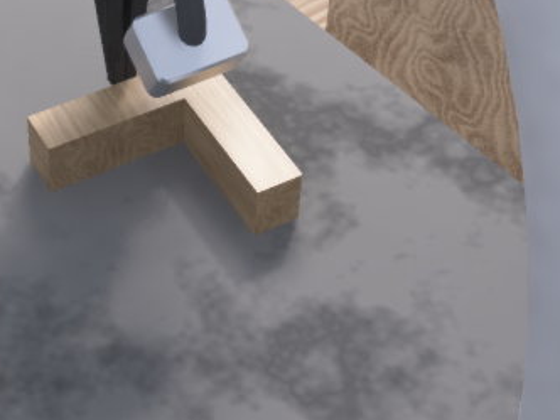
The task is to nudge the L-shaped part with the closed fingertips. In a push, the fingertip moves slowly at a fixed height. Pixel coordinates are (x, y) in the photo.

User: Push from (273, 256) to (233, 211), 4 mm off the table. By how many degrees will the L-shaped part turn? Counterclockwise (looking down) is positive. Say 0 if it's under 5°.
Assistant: 0
